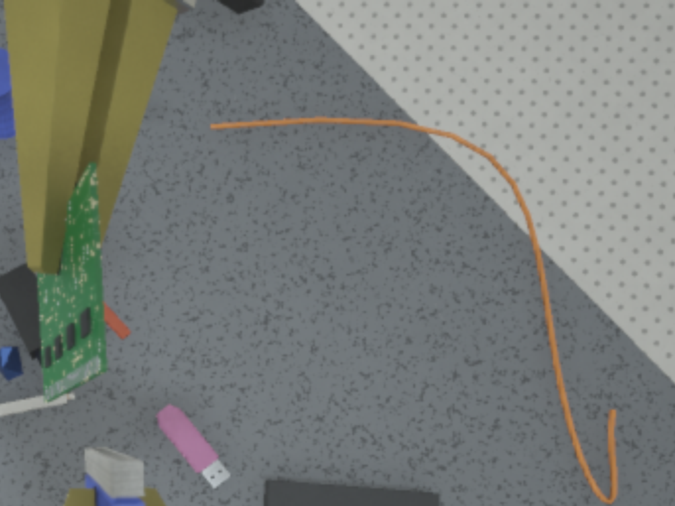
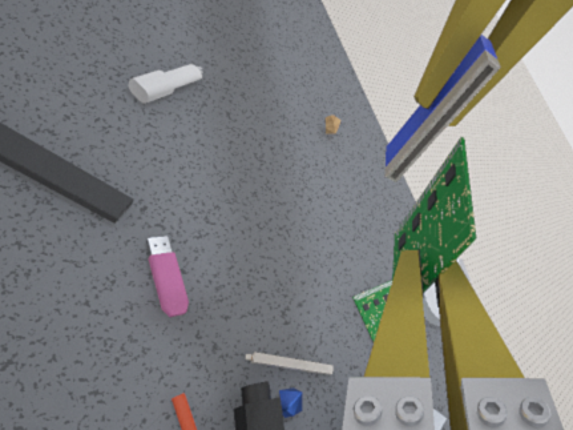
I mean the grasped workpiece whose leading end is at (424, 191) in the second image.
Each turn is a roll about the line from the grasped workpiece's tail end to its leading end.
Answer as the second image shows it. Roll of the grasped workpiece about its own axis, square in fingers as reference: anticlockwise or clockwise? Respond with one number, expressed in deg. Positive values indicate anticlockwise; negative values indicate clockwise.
-24
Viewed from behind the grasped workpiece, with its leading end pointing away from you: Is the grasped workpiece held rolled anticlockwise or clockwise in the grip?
Clockwise
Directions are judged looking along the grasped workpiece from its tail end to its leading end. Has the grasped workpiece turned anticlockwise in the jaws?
No
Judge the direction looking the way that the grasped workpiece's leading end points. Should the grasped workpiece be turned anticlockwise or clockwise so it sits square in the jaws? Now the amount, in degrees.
Anticlockwise, 24 deg
